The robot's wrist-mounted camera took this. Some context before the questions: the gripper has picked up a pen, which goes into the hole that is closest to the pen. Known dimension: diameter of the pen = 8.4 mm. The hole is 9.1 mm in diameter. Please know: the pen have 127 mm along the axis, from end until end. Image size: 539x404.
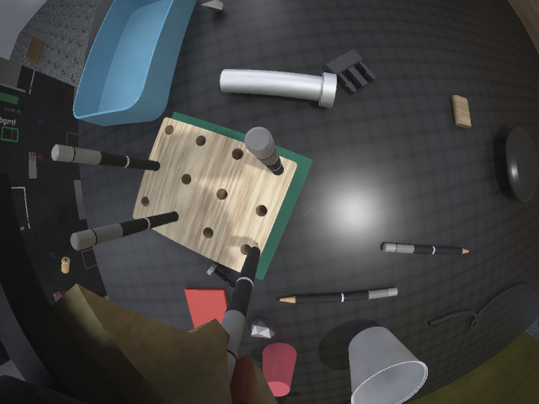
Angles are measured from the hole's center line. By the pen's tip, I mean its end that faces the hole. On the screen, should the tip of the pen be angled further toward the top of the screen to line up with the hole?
No

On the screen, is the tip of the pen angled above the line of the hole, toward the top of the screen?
Yes

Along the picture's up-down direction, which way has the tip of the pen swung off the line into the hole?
Upward

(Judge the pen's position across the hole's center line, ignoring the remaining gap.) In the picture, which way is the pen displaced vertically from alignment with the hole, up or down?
Up

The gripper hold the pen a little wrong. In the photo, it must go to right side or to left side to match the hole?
Left side

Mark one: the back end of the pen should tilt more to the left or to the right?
left
